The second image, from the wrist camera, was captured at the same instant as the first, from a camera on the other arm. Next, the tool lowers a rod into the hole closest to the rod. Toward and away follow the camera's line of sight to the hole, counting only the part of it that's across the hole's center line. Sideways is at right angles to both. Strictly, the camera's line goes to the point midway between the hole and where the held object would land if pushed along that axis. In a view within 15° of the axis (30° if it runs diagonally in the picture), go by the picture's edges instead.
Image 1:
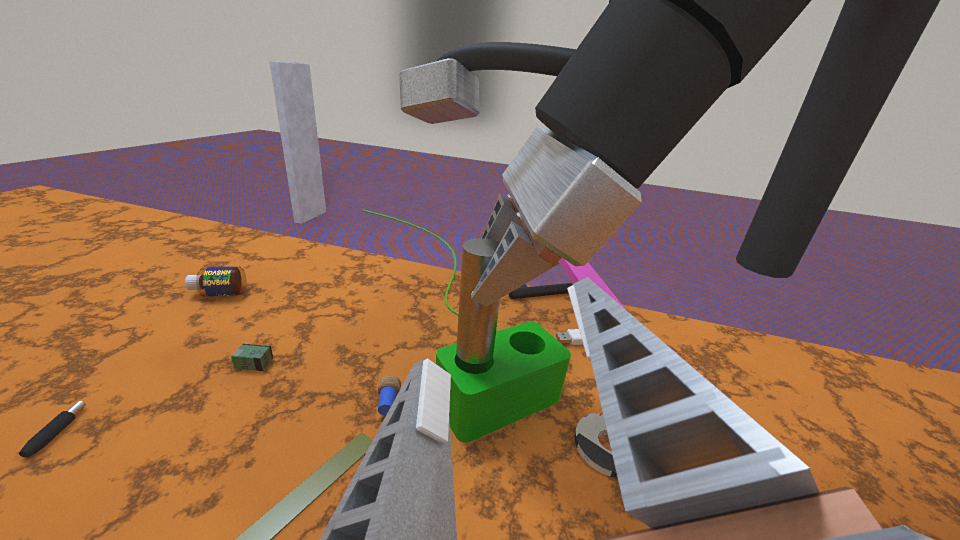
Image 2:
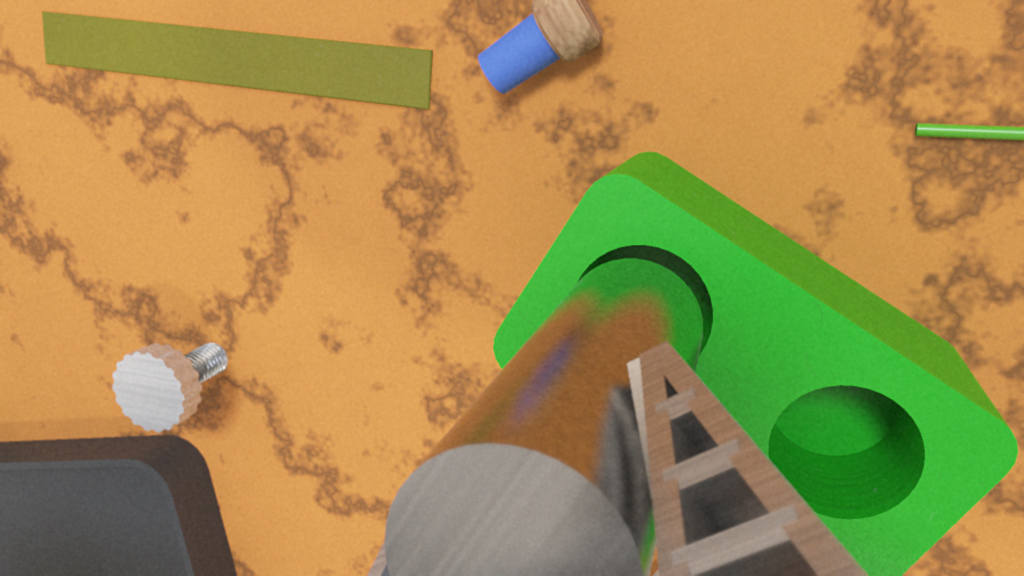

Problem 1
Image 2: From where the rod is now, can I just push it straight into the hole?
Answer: Yes. It's lined up and straight, so guide it straight in.
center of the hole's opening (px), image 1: (474, 359)
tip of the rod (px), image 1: (474, 351)
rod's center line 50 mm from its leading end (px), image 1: (480, 290)
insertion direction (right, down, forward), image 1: [-0.08, 0.88, 0.46]
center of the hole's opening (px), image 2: (640, 314)
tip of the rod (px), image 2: (632, 326)
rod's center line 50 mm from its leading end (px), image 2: (575, 436)
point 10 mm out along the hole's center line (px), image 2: (633, 329)
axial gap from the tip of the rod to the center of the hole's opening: 8.3 mm
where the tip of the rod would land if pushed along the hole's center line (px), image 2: (638, 314)
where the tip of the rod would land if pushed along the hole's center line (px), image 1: (474, 360)
